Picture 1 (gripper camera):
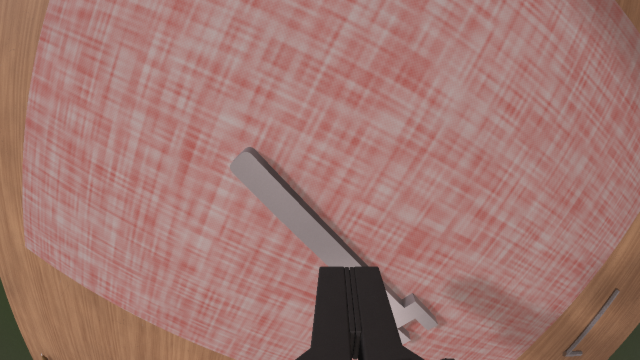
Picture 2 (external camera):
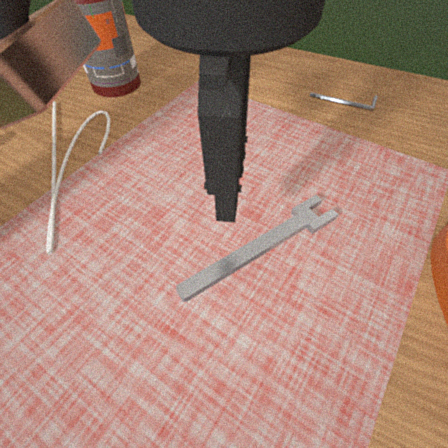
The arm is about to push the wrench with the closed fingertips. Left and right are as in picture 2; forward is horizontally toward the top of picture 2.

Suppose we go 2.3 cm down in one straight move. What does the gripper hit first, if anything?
Nothing
